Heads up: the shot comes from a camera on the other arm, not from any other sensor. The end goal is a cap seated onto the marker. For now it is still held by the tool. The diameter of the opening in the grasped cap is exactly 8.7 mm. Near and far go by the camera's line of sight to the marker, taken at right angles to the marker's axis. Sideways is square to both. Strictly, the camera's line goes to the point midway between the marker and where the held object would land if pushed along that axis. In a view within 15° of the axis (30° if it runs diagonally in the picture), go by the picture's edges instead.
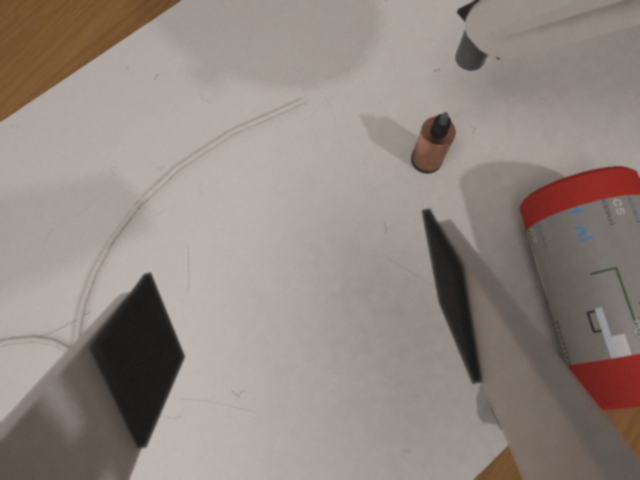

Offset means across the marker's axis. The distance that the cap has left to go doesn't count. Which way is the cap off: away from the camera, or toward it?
away
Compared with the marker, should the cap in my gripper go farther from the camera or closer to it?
It should go closer to the camera.
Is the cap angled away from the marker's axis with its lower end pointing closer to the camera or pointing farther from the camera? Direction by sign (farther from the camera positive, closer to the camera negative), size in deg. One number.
0
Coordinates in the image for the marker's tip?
(445, 114)
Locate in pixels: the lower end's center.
(469, 58)
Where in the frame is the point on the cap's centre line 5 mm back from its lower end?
(473, 49)
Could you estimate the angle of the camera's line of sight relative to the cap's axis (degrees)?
38
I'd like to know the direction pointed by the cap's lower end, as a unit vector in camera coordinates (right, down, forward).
[0.01, 0.28, 0.96]
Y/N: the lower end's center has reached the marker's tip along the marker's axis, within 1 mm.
no
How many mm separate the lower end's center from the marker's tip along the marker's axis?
27.3 mm
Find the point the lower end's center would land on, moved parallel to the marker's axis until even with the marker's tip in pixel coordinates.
(453, 97)
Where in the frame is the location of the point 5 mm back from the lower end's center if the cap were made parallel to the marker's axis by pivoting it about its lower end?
(473, 49)
